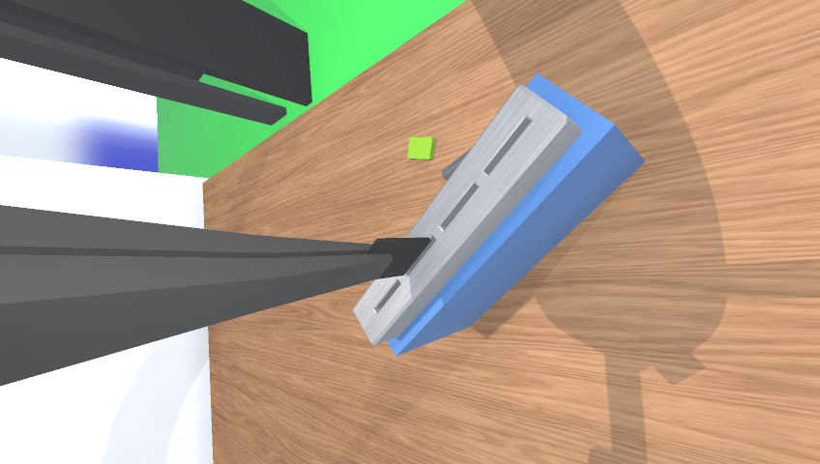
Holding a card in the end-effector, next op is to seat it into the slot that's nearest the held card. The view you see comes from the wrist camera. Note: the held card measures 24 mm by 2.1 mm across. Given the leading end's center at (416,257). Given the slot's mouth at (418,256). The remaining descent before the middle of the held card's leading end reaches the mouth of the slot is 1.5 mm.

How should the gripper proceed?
It's lined up and straight, so guide it straight in.
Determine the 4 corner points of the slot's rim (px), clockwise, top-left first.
(431,235), (435,240), (406,275), (403,271)
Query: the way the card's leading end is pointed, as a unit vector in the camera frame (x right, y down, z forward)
[0.67, 0.00, 0.75]
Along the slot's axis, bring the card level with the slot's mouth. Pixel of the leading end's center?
(418,256)
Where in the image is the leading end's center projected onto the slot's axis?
(416,256)
